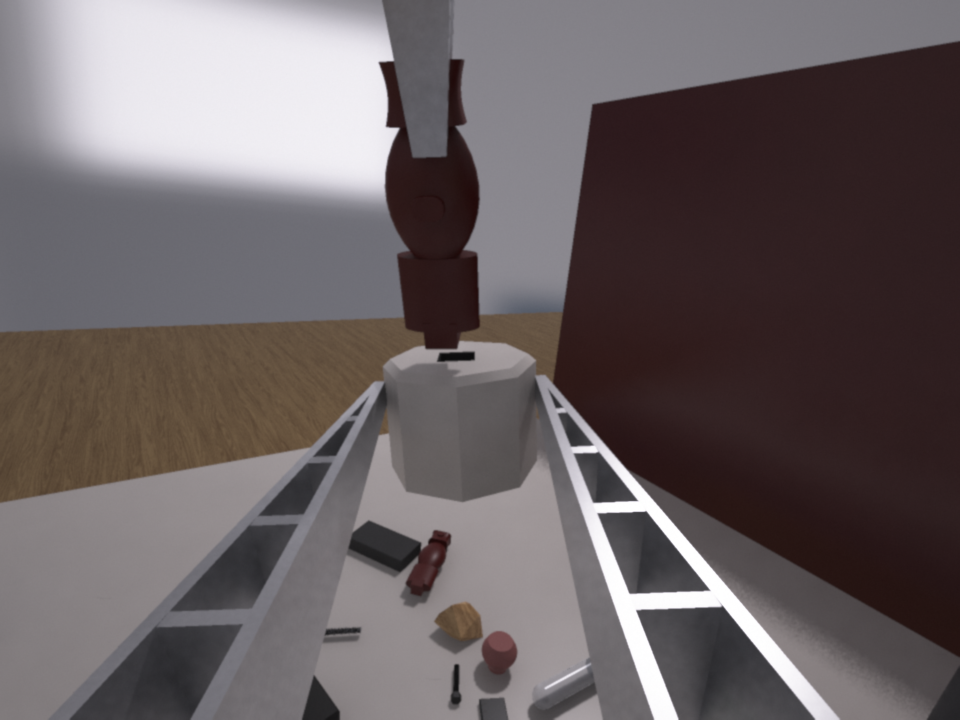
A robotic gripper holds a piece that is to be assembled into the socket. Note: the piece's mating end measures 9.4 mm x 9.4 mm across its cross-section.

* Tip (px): x=443, y=342
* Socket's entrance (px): x=456, y=356
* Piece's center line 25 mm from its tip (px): x=437, y=260
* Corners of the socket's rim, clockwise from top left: x=440, y=352, x=473, y=351, x=473, y=360, x=438, y=361
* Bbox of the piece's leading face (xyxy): [426, 335, 460, 349]
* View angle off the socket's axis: 76°
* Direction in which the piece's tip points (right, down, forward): [0.03, 0.86, 0.50]
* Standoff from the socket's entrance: 0.0059 m
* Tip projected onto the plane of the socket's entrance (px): x=444, y=361
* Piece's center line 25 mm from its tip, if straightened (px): x=438, y=256

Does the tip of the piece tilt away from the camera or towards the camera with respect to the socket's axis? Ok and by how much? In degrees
15° away

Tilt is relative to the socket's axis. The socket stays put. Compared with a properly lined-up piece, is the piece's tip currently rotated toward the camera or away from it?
The tip is rotated 15° away from the camera.

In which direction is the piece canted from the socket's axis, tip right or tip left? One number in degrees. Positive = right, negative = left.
1

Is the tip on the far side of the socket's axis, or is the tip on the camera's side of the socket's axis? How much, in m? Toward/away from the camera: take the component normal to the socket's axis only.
0.0049 m to the camera's side

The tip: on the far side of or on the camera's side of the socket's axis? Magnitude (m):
0.0049 m to the camera's side

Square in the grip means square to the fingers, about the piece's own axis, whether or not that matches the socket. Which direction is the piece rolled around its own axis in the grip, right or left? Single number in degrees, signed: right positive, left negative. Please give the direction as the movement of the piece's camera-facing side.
-5
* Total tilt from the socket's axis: 15°
